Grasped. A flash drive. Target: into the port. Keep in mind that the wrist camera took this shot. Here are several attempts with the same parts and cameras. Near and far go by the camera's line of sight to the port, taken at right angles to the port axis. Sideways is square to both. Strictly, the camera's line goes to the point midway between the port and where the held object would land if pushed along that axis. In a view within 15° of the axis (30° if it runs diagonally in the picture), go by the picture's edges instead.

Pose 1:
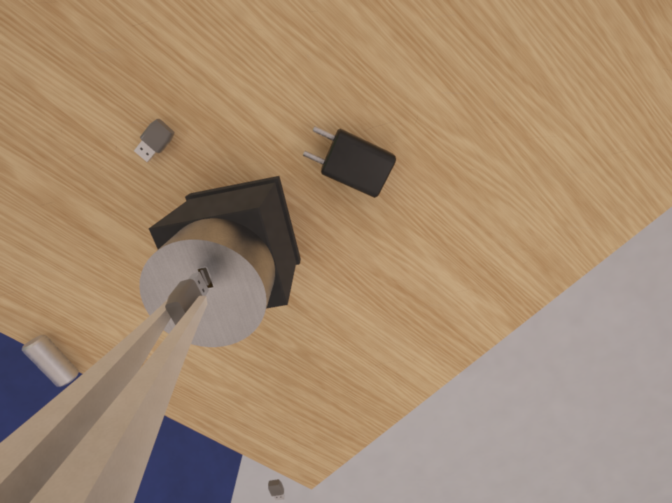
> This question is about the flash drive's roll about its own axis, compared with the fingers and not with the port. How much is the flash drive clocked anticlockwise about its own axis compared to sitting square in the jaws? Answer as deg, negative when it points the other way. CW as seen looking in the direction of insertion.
+16.6
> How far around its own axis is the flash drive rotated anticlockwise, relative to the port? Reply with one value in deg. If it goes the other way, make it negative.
+5.2
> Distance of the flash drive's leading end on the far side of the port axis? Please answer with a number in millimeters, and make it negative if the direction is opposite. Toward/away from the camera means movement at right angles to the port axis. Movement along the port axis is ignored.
+1.7
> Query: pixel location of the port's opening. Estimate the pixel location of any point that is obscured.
(205, 278)

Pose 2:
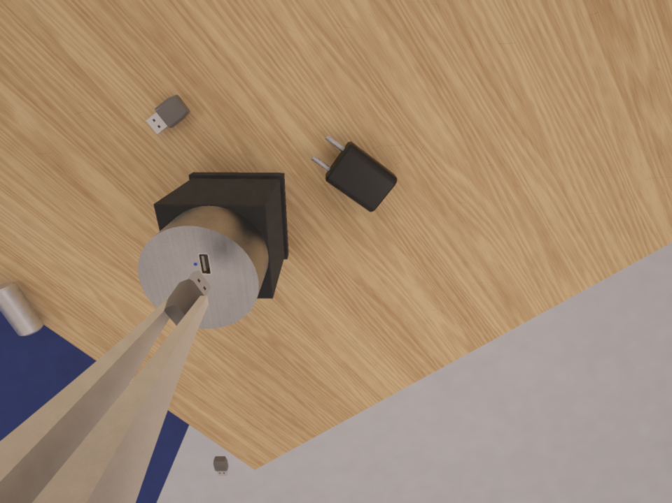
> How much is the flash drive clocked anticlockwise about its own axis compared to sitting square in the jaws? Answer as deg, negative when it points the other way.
+23.8
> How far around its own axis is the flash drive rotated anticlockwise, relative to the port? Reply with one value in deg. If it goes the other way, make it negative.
+23.8
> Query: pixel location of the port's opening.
(204, 264)

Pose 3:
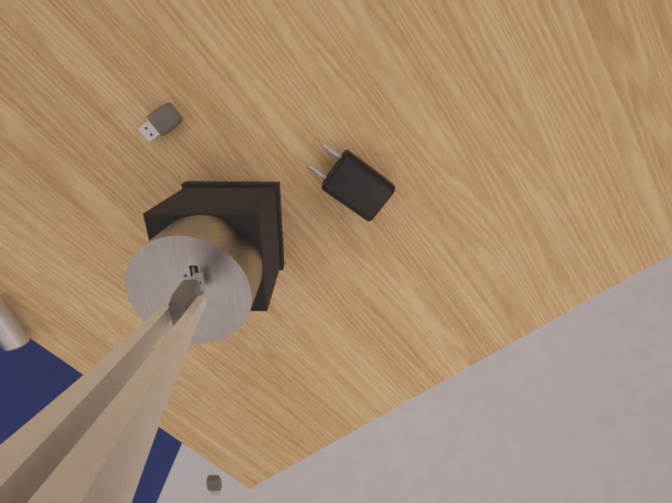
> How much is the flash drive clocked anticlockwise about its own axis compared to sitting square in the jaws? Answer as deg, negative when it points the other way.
+0.7
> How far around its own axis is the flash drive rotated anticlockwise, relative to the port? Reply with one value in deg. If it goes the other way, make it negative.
+0.7
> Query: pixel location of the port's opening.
(195, 275)

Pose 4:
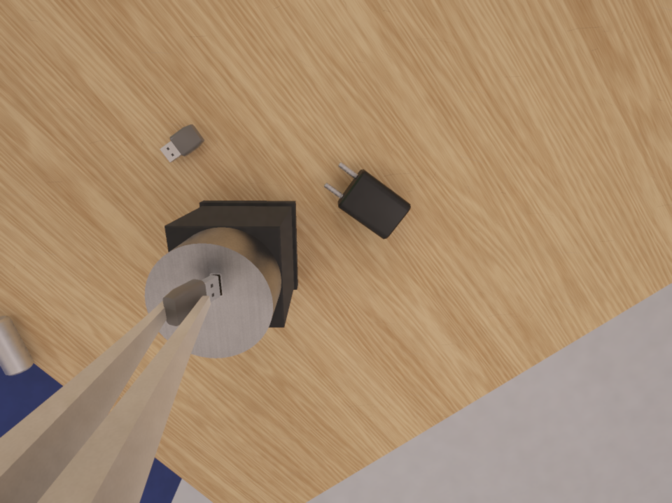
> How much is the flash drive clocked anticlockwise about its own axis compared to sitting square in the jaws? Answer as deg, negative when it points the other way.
+0.1
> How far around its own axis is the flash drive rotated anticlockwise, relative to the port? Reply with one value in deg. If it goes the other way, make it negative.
0.0
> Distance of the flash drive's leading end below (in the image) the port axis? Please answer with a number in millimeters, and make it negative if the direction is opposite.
-0.1
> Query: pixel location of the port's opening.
(216, 285)

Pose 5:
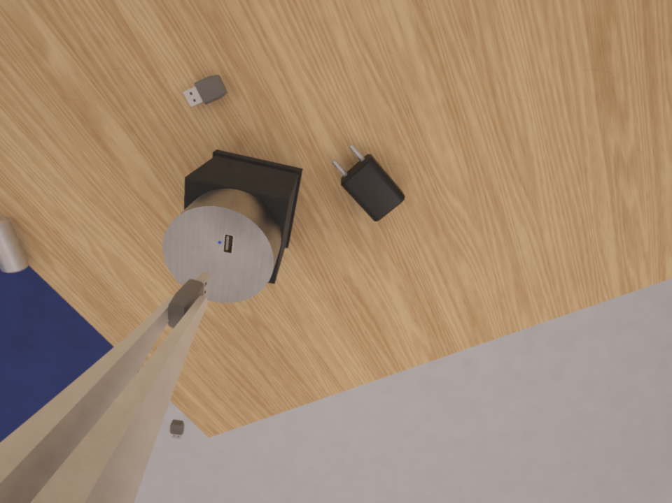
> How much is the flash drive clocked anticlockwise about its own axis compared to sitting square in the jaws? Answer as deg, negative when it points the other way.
-13.6
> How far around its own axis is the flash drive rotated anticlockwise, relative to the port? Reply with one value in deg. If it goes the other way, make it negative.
-1.4
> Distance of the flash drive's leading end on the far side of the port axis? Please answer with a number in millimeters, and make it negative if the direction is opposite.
+5.6
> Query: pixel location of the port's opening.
(228, 243)

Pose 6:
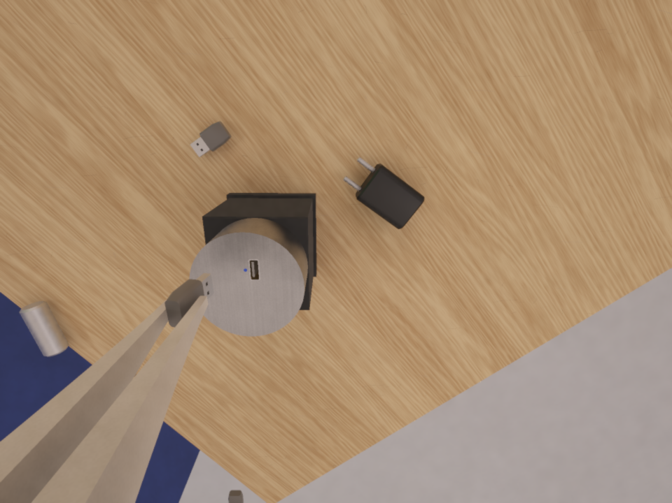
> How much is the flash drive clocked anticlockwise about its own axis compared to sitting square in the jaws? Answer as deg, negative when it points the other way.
+0.3
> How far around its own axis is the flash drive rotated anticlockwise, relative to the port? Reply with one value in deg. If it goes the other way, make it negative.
0.0
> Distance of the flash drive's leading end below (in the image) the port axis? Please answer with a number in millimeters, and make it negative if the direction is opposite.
-1.4
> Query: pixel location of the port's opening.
(254, 270)

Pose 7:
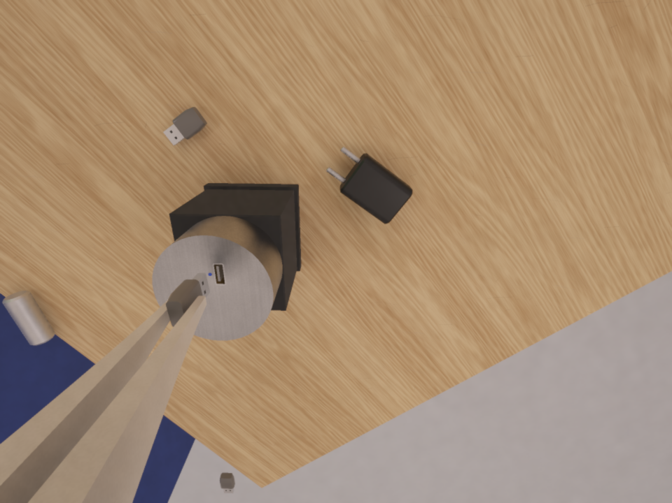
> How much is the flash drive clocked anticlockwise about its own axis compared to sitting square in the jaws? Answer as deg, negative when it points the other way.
+4.1
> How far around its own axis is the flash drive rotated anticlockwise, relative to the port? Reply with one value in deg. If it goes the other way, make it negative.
+4.1
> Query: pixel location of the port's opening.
(219, 274)

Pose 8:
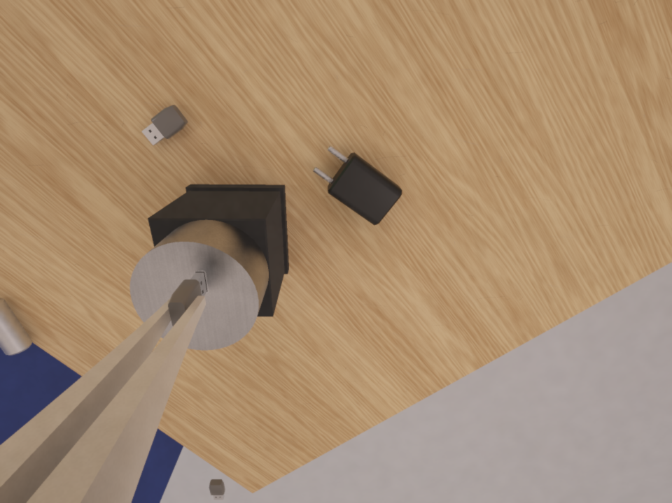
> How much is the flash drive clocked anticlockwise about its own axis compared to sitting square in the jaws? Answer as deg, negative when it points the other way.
0.0
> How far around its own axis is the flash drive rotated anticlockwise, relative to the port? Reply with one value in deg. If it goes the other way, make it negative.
0.0
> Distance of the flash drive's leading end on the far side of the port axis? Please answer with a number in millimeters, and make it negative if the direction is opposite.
0.0
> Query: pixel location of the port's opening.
(201, 282)
